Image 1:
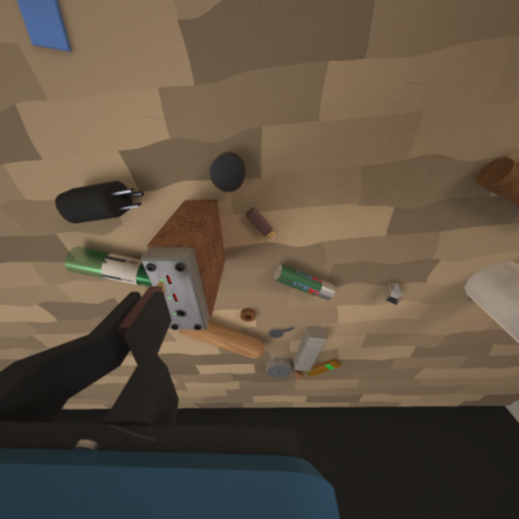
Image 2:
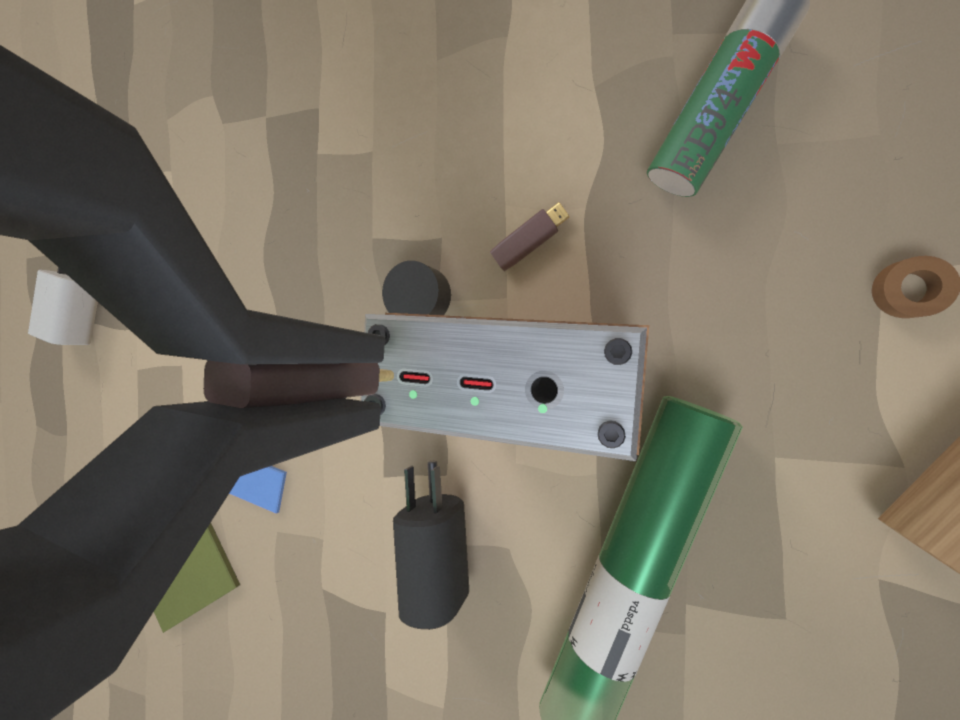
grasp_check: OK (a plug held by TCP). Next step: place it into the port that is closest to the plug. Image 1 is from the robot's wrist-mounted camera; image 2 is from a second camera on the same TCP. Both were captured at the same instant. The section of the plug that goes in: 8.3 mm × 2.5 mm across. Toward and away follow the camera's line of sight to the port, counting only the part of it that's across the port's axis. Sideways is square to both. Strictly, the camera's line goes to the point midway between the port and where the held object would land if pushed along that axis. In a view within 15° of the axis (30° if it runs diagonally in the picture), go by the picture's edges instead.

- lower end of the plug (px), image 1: [162, 286]
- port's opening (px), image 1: [168, 279]
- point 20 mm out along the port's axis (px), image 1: [156, 303]
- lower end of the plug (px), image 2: [379, 374]
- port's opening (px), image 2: [414, 377]
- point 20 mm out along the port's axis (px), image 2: [370, 383]
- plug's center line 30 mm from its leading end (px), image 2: [264, 380]
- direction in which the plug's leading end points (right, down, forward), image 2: [0.42, 0.00, 0.91]
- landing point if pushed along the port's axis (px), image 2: [401, 372]
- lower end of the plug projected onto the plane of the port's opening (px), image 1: [168, 275]
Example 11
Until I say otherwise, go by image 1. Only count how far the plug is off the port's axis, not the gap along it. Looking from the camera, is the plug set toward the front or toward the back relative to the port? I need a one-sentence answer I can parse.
It is set toward the front.
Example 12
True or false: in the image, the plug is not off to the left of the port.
False
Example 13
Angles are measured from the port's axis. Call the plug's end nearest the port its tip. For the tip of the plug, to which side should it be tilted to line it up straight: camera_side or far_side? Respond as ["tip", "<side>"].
["tip", "camera_side"]
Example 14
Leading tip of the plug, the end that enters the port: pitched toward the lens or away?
Away
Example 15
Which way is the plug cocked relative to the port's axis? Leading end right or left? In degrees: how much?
right, 3.8 degrees
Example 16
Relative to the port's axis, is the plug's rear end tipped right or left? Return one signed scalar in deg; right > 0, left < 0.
-3.8
